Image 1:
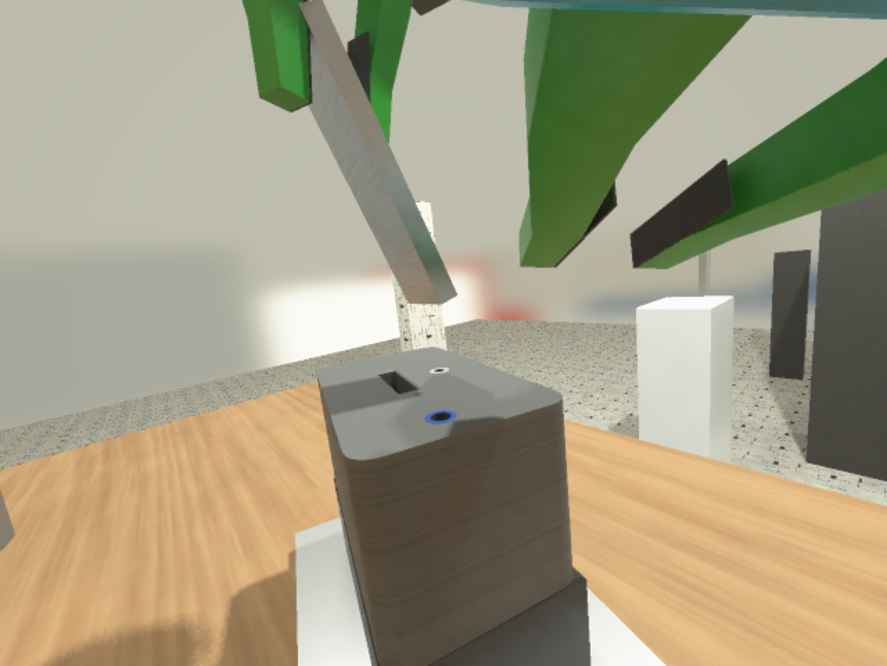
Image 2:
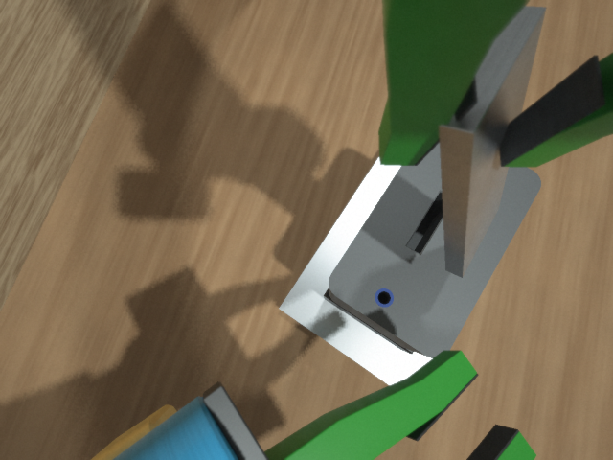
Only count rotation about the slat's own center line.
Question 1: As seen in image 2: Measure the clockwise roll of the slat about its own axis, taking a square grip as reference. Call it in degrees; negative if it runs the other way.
35
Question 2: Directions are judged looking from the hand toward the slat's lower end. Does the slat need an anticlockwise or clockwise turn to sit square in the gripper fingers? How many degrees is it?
35° anticlockwise
